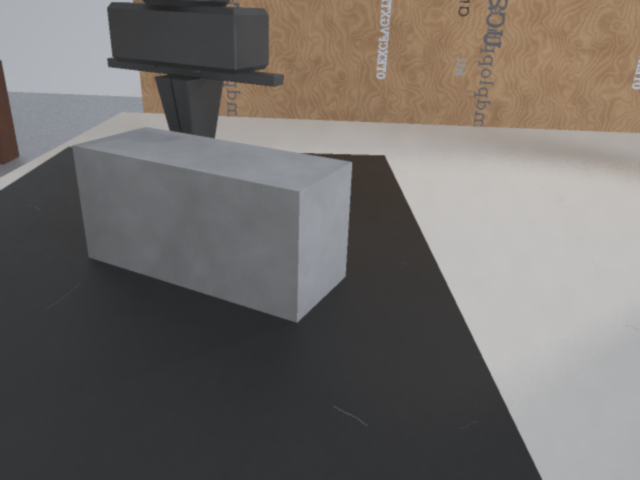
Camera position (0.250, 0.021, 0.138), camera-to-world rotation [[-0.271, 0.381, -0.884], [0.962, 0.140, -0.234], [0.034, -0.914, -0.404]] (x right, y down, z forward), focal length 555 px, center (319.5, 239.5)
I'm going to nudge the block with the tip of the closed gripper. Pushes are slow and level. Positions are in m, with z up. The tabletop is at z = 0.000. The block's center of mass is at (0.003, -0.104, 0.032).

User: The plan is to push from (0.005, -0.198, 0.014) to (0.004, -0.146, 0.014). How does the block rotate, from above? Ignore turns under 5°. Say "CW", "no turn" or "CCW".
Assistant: no turn
